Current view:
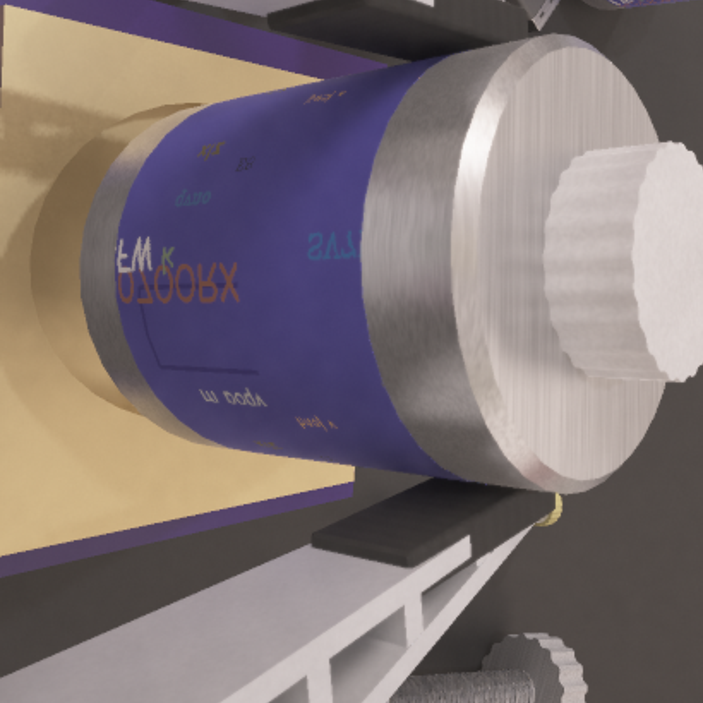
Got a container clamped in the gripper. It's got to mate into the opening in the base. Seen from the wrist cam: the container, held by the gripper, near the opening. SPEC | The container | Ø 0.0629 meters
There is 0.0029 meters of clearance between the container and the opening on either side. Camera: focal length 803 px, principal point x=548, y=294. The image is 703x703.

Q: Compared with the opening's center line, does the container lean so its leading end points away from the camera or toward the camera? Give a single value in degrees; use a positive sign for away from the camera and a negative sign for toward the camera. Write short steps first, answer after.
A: Leading end at x=243, y=276
50 mm back along its center line: x=457, y=269
If it were straight, that would be at x=417, y=316
The difference has a component of 33.7 px away from the camera
At about 4.93 px/mm, that's 33.7 / 4.93 = 6.8 mm
Its back end leans asin(6.8 / 50) = 8° that way, so its leading end points toward the camera
Answer: -8
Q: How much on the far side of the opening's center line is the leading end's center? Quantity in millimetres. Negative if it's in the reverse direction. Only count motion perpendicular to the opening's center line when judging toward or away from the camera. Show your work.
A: Leading end at x=243, y=276, opening at x=210, y=265
Gap along the axis ≈ 28.1 mm
Pushed straight in, it lands at x=175, y=260
Its miss has a component of 35.2 px toward the camera
Scale that way ≈ 4.59 px/mm
Offset = 35.2 / 4.59 = 7.7 mm
Answer: -7.7
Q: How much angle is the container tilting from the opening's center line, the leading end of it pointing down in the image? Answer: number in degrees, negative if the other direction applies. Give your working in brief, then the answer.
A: Leading end at x=243, y=276
50 mm back along its center line: x=457, y=269
If it were straight, that would be at x=417, y=316
The difference has a component of 55.7 px up in the image
At about 6.61 px/mm, that's 55.7 / 6.61 = 8.4 mm
Its back end leans asin(8.4 / 50) = 10° that way, so its leading end points down in the image
Answer: 10
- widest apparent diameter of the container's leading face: 318 px
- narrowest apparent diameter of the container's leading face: 269 px
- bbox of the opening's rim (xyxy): [31, 103, 343, 421]
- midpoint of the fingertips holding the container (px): x=496, y=267
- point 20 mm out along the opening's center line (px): x=258, y=276
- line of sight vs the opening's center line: 27 deg
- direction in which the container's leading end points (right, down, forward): [-0.86, 0.01, 0.51]
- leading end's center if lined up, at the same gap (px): x=280, y=281
